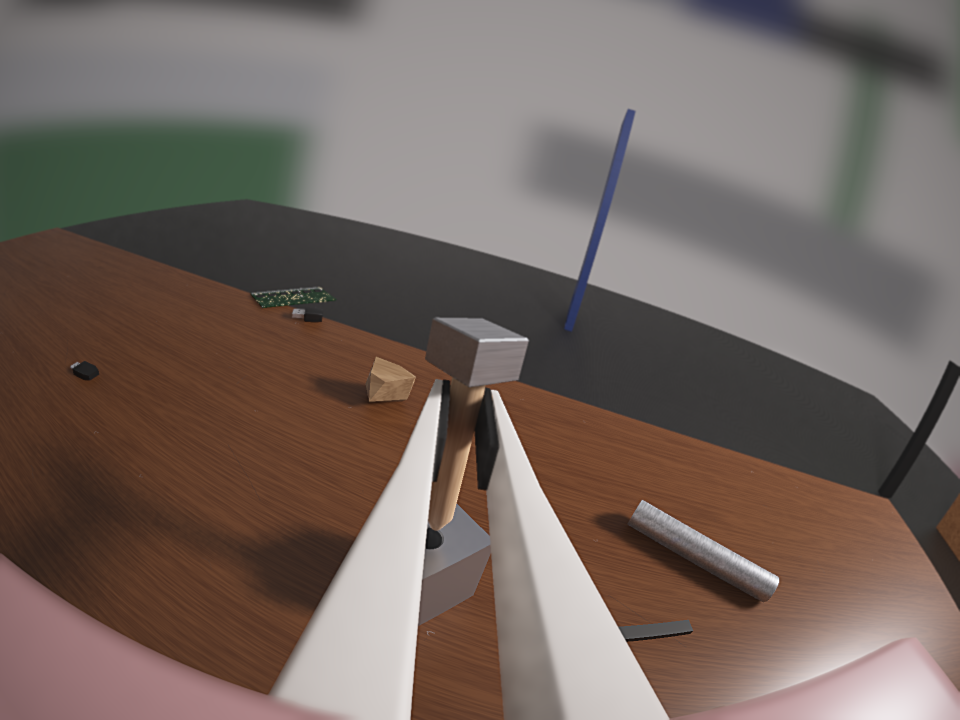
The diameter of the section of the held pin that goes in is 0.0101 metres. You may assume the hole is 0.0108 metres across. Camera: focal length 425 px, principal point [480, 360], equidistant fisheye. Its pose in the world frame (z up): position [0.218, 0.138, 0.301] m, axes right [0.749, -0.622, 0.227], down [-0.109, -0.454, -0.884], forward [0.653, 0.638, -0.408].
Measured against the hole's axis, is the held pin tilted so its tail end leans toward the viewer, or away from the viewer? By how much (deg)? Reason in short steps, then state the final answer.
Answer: Tip at [435, 527]
50 mm back along its center line: [464, 402]
If it were straight, that would be at [464, 412]
The difference has a component of 10.7 px away from the viewer
At about 1.73 px/mm, that's 10.7 / 1.73 = 6.2 mm
Its tail end leans asin(6.2 / 50) = 7° that way, so its tip points toward the viewer
Final answer: 7° away
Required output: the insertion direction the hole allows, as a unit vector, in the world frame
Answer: [0.00, 0.00, -1.00]
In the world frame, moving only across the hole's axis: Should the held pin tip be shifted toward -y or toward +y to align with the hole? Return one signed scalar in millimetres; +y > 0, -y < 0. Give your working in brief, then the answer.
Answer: Move to the right ≈ -1.9 mm, along [0.71, -0.71, 0.00]
Move away from the viewer ≈ 0.5 mm, along [0.71, 0.71, 0.00]
y: -1.9 × -0.71 + 0.5 × 0.71 = 1.7 mm
Final answer: 1.7
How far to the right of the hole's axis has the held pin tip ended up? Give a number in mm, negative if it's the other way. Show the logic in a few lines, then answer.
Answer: Tip at [435, 527], hole at [427, 537]
Gap along the axis ≈ 7.0 mm
Pushed straight in, it lands at [432, 539]
Its miss has a component of 5.1 px to the right
Scale that way ≈ 2.73 px/mm
Offset = 5.1 / 2.73 = 1.9 mm
Final answer: 1.9
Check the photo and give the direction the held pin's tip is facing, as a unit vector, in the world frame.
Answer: [-0.07, -0.10, -0.99]
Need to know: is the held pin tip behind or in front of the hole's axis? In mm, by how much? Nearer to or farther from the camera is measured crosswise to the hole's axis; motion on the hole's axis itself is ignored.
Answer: 0.5 mm in front
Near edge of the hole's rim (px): [425, 547]
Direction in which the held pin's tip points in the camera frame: [-0.22, 0.93, 0.29]
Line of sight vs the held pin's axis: 50°
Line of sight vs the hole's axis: 41°
